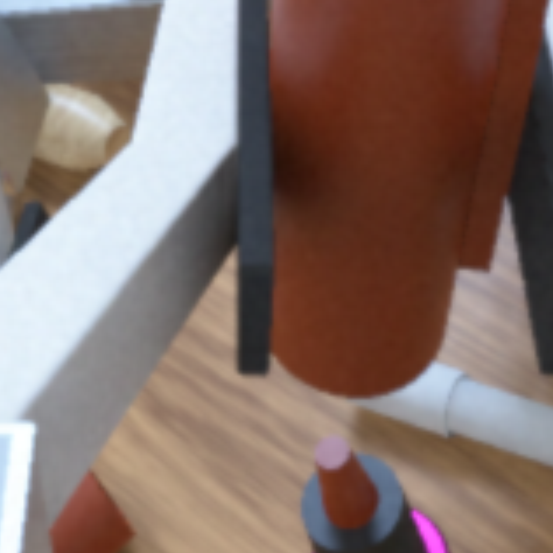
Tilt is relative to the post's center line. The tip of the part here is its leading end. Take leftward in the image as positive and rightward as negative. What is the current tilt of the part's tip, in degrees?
14°

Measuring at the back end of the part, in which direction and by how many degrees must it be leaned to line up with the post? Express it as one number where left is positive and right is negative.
+14°

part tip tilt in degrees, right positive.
-14

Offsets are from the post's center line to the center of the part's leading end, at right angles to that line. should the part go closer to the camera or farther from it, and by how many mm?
farther from the camera, 5 mm

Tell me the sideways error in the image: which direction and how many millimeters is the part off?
Right, 6 mm

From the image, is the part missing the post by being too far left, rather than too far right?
No

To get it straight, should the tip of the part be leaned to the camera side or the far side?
Lean it 9° to the camera side.

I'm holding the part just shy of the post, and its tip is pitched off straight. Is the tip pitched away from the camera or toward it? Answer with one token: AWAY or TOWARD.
AWAY
